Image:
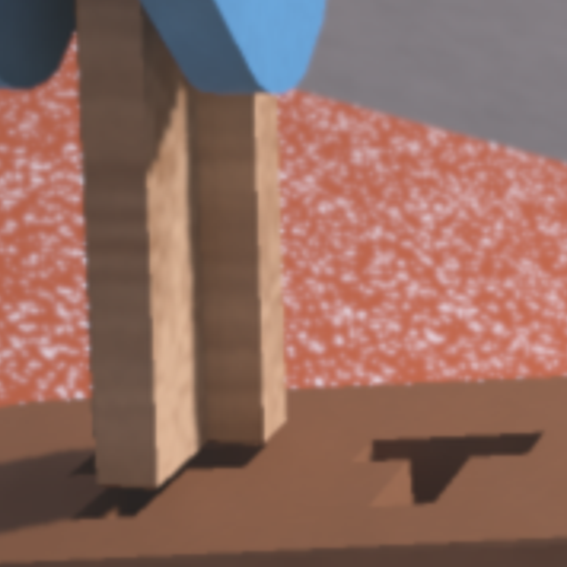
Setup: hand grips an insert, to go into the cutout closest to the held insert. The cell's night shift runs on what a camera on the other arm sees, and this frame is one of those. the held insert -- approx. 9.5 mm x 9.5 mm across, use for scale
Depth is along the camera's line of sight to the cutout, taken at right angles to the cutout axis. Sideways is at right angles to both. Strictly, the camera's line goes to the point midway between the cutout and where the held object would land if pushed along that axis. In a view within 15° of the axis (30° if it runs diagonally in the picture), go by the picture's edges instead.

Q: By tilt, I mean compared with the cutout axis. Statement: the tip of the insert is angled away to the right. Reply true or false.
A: false
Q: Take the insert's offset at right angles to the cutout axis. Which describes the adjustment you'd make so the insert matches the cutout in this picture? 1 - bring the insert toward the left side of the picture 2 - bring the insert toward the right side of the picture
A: 1
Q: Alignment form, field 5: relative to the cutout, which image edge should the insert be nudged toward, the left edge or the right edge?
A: Left edge
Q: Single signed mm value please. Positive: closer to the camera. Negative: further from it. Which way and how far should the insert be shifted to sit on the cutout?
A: 1.6
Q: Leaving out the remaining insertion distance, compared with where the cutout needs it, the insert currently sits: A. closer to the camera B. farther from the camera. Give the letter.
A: B
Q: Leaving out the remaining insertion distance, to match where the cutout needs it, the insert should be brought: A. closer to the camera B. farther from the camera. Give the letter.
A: A
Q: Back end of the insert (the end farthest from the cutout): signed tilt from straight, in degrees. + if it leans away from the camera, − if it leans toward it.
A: -2°
